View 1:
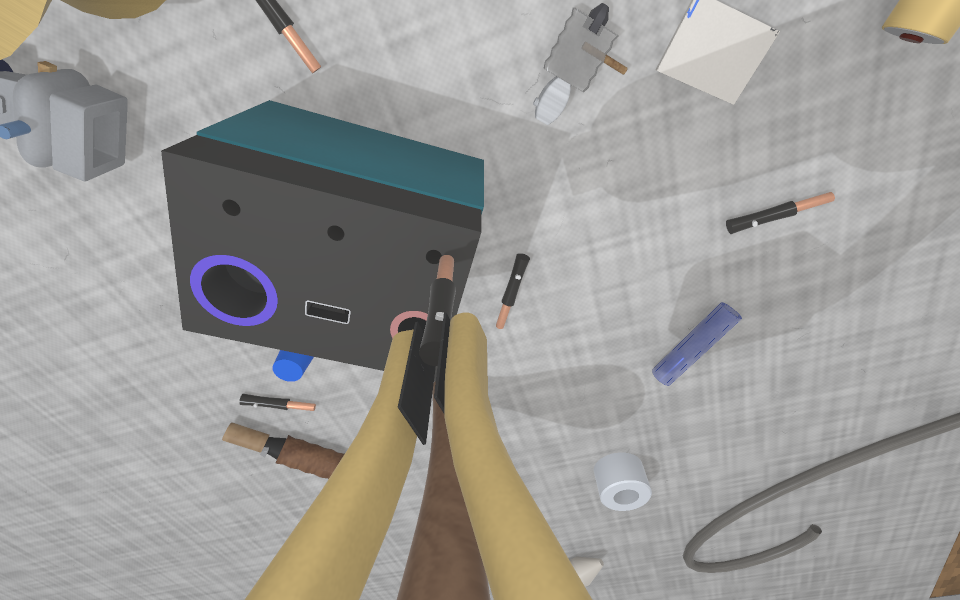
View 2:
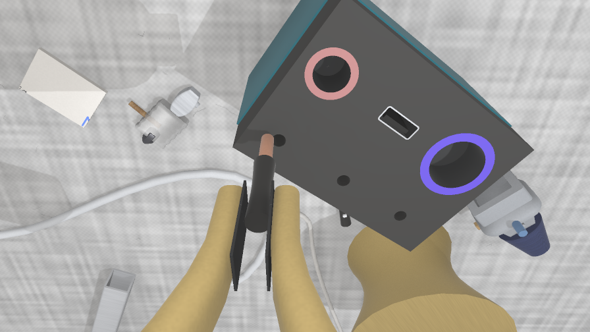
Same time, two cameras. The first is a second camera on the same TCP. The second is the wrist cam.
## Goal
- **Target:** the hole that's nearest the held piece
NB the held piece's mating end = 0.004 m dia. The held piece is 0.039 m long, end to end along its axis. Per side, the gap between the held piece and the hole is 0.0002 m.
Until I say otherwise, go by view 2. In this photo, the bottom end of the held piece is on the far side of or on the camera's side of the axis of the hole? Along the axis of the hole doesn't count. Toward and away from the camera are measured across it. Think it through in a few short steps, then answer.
View 2: tip at [267, 139], hole at [278, 140]
View 1: tip at [446, 260], hole at [433, 257]
Let g be the gap along the axis, d the offset away from view 2's camera, and s the offset to the right in view 2
s ≈ -3.5 mm
In view 2 it looks -0.3 mm out along the axis: 0.49 g + 0.87 d + 0.02 s = -0.3
In view 1 it looks 0.3 mm out along the axis: 0.48 g - 0.77 d + 0.42 s = 0.3
Solving: g = 1.7 mm, d = -1.2 mm
=> camera's side

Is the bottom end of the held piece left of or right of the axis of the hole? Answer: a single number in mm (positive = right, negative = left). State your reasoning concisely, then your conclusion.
Tip at [267, 139], hole at [278, 140]
Gap along the axis ≈ 1.7 mm
Pushed straight in, it lands at [267, 136]
Its miss has a component of 11.1 px left
Scale that way ≈ 3.18 px/mm
Offset = 11.1 / 3.18 = 3.5 mm
=> -3.5

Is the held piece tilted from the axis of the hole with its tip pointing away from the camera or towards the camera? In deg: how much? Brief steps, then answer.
If it were straight, the held piece would be seen about 29° from end-on
It's seen about 29° from end-on
Its tail end leans 29 - 29 = 0°
=> 0°

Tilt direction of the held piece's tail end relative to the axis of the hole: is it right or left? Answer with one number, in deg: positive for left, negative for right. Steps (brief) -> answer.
Tip at [267, 139]
30 mm back along its center line: [260, 198]
If it were straight, that would be at [261, 198]
The difference has a component of 1.1 px left
At about 4.08 px/mm, that's 1.1 / 4.08 = 0.3 mm
Its tail end leans asin(0.3 / 30) = 1° that way, so its tip points right
=> 1

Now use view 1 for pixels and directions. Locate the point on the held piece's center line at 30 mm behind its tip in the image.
[438, 327]

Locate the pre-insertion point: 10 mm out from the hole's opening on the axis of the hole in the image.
[430, 275]

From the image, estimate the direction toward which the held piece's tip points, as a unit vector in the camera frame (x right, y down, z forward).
[0.00, -0.55, 0.84]

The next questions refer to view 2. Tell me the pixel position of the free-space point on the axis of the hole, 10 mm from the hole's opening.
[277, 157]

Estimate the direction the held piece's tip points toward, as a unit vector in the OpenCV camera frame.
[0.00, -0.55, 0.84]

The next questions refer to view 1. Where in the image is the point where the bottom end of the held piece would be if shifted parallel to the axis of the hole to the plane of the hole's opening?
[447, 257]
